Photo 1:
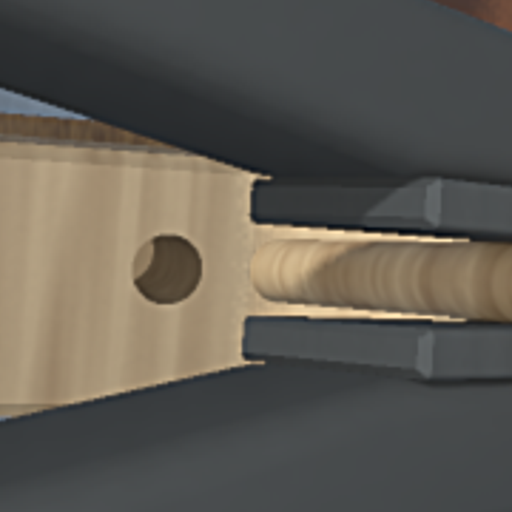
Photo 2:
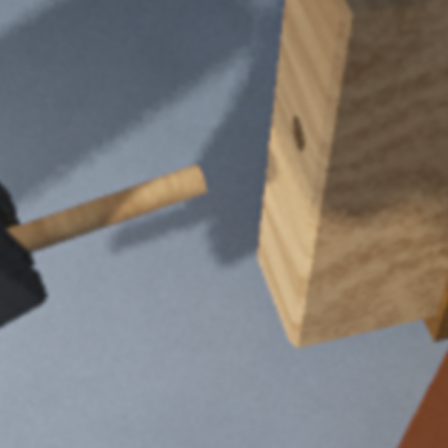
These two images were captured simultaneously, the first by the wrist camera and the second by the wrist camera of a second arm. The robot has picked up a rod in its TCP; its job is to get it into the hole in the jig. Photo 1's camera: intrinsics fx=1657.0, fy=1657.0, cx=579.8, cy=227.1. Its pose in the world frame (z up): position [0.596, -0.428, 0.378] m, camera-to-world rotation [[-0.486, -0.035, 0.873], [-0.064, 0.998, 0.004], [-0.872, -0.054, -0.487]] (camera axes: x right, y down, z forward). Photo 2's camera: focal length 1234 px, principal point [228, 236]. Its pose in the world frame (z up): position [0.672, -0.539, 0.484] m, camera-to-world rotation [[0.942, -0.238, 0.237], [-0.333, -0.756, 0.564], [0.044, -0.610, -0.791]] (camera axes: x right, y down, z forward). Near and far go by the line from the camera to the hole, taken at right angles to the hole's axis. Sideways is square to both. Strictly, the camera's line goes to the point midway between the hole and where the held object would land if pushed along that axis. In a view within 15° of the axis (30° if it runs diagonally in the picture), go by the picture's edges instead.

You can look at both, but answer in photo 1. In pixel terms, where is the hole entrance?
[167, 269]

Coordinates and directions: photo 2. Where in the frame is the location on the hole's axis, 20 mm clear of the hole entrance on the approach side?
[175, 157]

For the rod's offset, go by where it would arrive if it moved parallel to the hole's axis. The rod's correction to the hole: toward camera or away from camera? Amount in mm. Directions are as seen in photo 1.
Toward camera, 3 mm.

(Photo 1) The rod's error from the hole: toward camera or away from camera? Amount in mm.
Away from camera, 3 mm.

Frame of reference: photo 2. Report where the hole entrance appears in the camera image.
[298, 134]

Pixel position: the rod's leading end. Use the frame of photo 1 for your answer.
[279, 270]

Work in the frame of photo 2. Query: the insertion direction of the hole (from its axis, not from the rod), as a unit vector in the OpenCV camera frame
[0.96, -0.20, 0.21]

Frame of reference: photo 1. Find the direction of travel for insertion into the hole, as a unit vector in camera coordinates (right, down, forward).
[-0.48, -0.08, 0.87]

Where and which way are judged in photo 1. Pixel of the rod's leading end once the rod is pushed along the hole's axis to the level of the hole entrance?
[216, 249]

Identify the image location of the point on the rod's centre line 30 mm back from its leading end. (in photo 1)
[492, 281]

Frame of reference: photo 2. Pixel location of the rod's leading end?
[200, 178]

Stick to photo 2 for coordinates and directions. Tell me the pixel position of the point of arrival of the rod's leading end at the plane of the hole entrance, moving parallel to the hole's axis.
[299, 159]

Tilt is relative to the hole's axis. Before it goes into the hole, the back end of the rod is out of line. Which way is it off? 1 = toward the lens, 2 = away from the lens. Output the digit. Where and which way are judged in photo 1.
2

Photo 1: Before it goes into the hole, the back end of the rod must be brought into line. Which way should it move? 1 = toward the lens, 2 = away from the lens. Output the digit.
1

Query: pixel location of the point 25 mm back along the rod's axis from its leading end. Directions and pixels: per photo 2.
[48, 231]

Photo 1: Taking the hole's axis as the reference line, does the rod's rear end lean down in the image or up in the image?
up

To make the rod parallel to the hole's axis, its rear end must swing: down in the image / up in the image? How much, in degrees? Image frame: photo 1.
down, 7°

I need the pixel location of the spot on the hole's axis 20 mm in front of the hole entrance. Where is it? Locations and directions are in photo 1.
[240, 299]
